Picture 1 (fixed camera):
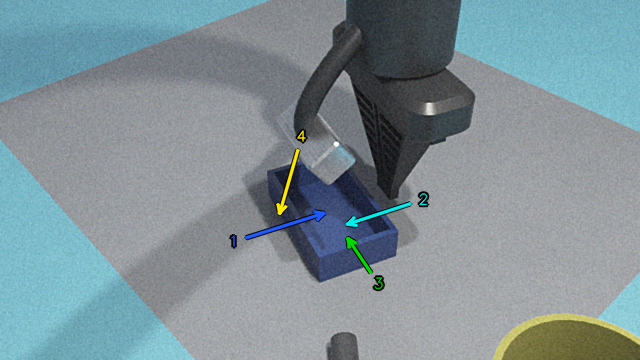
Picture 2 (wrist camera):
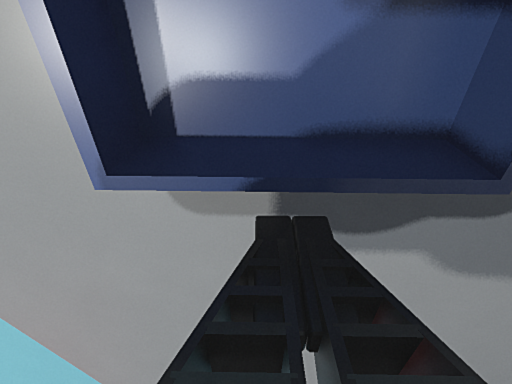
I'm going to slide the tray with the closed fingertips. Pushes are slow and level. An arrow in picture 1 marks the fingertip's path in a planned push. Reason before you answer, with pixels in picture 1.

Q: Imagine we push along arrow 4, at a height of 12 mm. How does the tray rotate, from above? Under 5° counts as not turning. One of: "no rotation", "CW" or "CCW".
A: Center of mass: (329, 215)
Path: (297, 150) to (279, 213)
Looking along the push, its line passes 36 mm right of the center of mass.
Pushing on the right turns it counterclockwise.
Answer: CCW
